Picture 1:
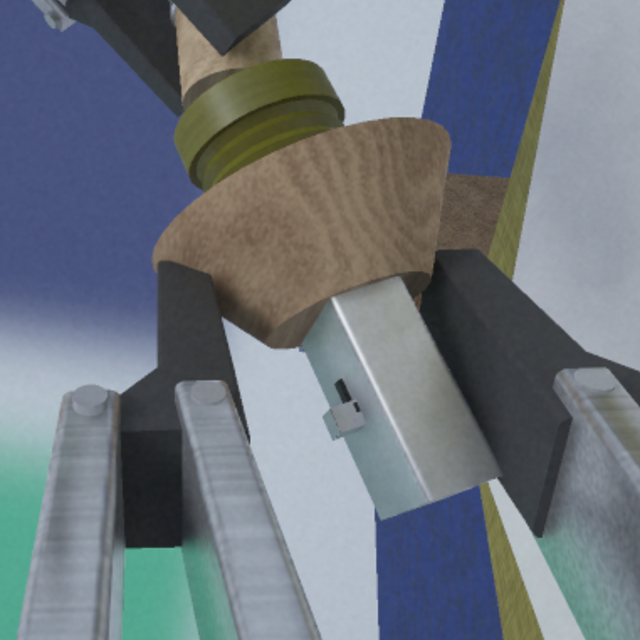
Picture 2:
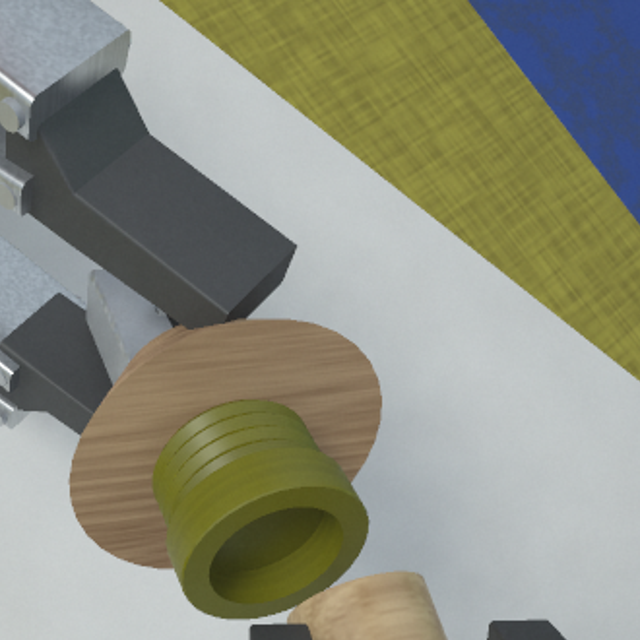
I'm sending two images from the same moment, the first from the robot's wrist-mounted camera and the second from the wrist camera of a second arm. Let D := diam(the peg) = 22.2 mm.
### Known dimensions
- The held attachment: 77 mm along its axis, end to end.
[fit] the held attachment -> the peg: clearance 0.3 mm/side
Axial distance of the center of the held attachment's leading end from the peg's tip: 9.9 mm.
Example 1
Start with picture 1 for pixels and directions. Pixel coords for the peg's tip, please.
(234, 99)
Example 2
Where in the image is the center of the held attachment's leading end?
(249, 111)
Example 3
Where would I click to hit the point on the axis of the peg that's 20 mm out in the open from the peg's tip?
(244, 181)
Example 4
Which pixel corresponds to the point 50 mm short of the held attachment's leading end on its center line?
(362, 343)
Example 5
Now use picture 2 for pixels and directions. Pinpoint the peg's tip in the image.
(354, 602)
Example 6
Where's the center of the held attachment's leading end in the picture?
(276, 558)
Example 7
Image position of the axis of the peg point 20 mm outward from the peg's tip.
(317, 493)
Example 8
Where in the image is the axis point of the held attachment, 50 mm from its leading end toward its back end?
(183, 369)
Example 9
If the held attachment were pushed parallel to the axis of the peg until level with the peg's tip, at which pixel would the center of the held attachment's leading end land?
(294, 614)
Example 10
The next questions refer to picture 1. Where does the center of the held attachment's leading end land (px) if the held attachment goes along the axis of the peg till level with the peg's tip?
(244, 70)
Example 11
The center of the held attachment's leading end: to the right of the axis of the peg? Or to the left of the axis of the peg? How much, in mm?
Right, 2.6 mm
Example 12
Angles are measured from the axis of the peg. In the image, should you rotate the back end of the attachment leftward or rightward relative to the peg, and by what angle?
Leftward, 16°
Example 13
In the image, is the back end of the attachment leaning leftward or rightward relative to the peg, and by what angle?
Rightward, 16°
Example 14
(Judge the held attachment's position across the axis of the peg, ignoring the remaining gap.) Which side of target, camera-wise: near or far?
Near.
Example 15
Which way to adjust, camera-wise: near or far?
Far.
